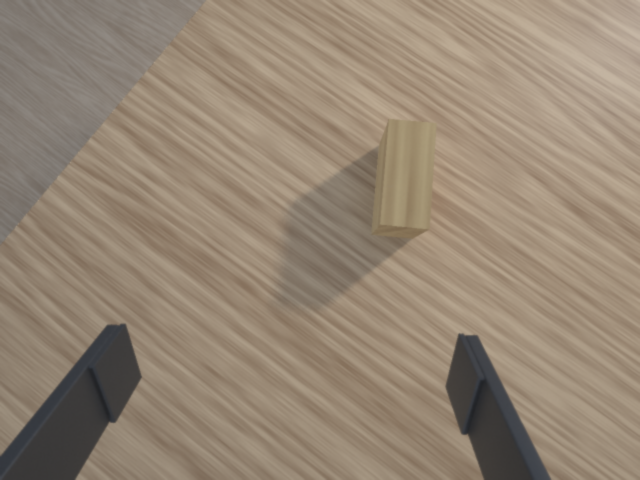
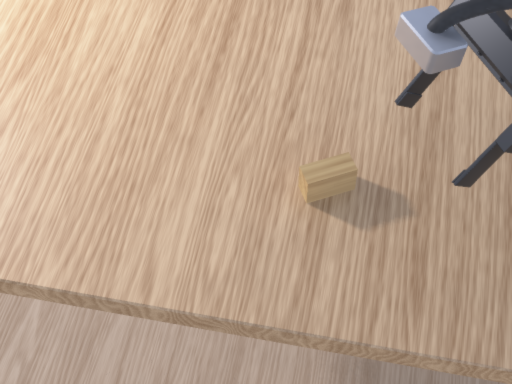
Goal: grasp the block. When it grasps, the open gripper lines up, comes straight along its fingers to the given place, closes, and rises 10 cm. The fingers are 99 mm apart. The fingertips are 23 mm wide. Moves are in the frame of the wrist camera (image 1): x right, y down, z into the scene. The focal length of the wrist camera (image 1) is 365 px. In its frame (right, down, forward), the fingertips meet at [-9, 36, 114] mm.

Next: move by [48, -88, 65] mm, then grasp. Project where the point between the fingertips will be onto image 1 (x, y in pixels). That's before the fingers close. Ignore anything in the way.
[400, 133]

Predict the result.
It's held firmly, and lifts cleanly.

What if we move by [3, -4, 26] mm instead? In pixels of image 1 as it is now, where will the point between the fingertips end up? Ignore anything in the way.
[305, 322]

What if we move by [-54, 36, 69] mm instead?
[195, 384]
